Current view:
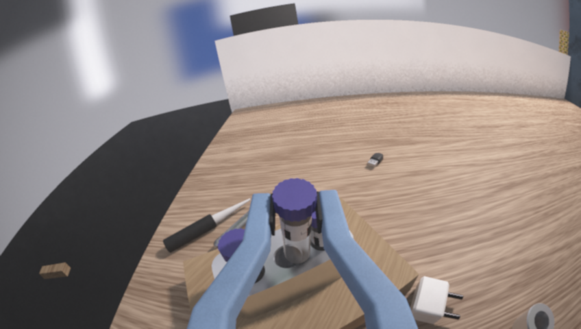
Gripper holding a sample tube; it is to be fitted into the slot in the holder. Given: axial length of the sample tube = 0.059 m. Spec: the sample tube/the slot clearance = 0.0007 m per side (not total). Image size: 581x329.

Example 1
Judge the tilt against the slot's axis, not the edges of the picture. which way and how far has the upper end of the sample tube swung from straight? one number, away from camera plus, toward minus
-7.4°
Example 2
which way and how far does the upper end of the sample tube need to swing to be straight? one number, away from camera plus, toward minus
+7.4°
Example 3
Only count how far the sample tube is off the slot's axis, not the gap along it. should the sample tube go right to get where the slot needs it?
no
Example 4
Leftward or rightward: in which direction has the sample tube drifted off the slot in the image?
Rightward
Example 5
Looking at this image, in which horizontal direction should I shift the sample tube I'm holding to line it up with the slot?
To the left.
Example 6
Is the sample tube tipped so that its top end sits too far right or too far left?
right
